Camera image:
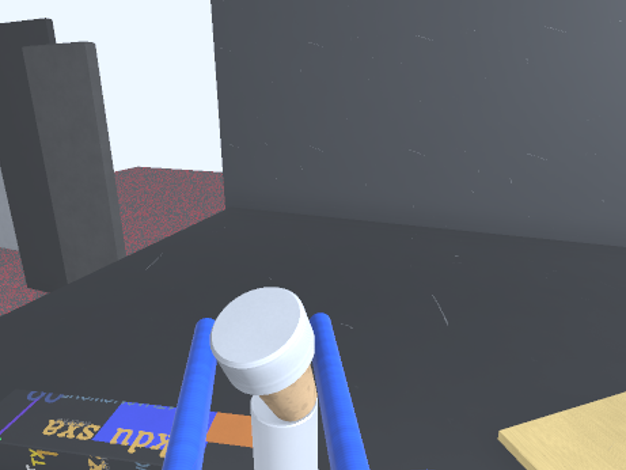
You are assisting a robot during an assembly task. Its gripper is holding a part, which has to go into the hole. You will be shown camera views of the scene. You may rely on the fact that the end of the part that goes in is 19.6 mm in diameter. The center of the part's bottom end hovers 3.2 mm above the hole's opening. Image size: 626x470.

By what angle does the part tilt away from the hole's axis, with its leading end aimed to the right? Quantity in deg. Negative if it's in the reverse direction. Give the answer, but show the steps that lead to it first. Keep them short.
Leading end at (293, 397)
30 mm back along its center line: (264, 340)
If it were straight, that would be at (291, 315)
The difference has a component of 26.9 px to the left
At about 3.39 px/mm, that's 26.9 / 3.39 = 7.9 mm
Its top leans asin(7.9 / 30) = 15° that way, so its leading end points to the right
Final answer: 15

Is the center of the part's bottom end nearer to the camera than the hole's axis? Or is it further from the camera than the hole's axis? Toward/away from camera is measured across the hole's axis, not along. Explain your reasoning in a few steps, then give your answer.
Leading end at (293, 397), hole at (284, 400)
Gap along the axis ≈ 3.2 mm
Pushed straight in, it lands at (294, 405)
Its miss has a component of 6.1 px nearer to the camera
Scale that way ≈ 2.23 px/mm
Offset = 6.1 / 2.23 = 2.7 mm
Final answer: Nearer

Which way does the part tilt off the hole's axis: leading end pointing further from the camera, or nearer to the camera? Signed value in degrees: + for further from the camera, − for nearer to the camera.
17
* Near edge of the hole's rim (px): (284, 423)
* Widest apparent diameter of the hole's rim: 60 px
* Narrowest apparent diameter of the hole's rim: 44 px
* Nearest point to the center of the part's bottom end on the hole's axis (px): (283, 392)
